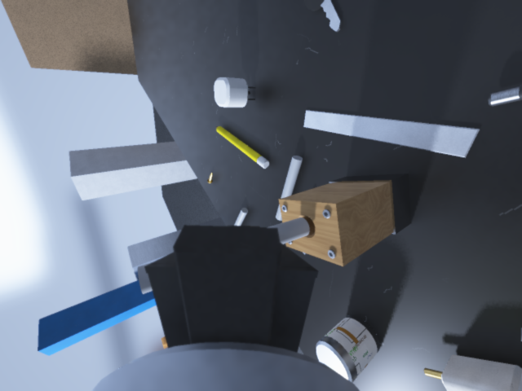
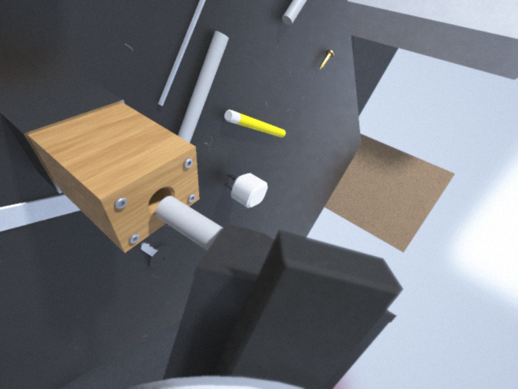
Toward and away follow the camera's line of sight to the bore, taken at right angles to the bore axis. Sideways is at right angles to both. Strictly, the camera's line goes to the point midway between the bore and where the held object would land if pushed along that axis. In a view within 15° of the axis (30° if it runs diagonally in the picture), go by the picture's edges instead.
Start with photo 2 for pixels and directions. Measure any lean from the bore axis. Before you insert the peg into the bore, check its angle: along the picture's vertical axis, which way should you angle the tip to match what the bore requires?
Up
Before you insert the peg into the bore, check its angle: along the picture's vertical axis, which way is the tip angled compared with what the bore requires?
Down
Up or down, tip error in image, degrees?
Down 4.5°
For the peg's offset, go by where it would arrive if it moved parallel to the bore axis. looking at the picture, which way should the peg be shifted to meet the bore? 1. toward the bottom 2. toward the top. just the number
2
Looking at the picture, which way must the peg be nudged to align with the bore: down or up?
Up
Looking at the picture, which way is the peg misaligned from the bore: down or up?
Down
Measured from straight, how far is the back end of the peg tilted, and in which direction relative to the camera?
4.3°, away from the camera
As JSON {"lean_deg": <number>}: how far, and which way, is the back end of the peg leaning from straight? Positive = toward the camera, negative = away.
{"lean_deg": -4.3}
